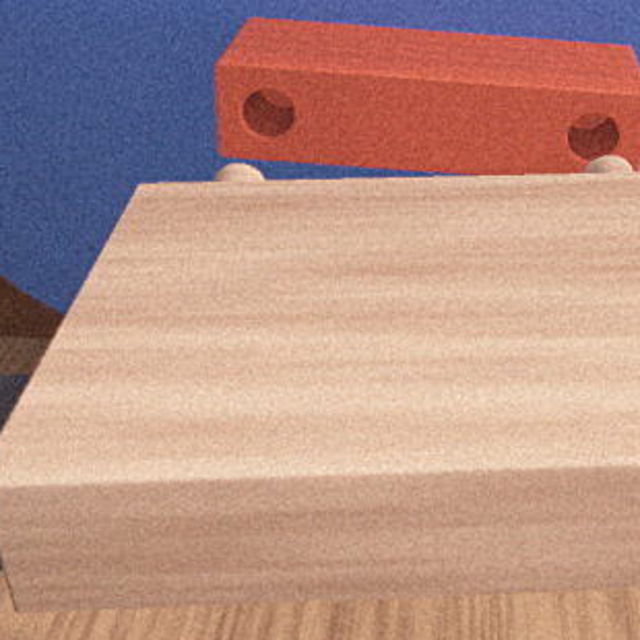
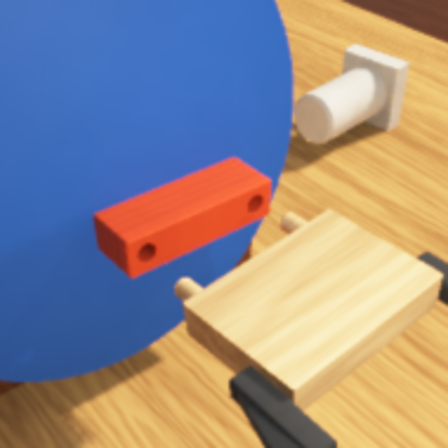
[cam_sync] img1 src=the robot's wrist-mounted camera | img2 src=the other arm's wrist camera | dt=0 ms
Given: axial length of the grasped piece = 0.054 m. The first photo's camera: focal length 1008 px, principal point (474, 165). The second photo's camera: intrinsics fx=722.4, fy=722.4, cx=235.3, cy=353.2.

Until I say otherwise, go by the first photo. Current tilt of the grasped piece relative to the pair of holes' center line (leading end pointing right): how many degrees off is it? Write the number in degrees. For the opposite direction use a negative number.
-3.2
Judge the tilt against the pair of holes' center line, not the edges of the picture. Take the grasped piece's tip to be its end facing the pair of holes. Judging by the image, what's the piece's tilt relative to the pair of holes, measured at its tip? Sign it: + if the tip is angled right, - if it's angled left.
-3.2°
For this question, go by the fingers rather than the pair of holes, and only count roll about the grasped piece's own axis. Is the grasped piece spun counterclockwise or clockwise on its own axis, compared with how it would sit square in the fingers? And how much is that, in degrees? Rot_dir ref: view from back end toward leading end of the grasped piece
0.0°
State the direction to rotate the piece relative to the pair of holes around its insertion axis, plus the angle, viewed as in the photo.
clockwise, 4.5°
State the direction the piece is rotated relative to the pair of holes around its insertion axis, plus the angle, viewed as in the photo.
counterclockwise, 4.5°
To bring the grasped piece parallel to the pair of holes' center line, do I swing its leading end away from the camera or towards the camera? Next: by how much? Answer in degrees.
away, 0.1°
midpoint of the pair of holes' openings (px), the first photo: (431, 126)
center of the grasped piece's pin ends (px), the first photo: (424, 181)
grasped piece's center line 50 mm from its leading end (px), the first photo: (425, 489)
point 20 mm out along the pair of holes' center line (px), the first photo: (423, 196)
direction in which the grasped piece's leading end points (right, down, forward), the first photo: [-0.05, -0.44, 0.90]
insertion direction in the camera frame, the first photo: [0.01, -0.43, 0.90]
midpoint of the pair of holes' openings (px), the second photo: (203, 228)
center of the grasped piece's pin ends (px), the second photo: (235, 252)
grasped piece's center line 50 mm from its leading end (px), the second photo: (358, 336)
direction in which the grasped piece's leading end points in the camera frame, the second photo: [-0.67, -0.53, 0.52]
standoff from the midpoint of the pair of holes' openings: 16 mm
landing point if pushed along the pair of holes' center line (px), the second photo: (203, 228)
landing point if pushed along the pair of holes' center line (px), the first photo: (431, 126)
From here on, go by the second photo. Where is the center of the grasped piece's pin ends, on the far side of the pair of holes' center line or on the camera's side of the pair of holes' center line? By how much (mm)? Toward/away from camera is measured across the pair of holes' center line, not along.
0 mm
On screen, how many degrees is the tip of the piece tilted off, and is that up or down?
2.3°, down
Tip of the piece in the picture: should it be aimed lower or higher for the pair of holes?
higher
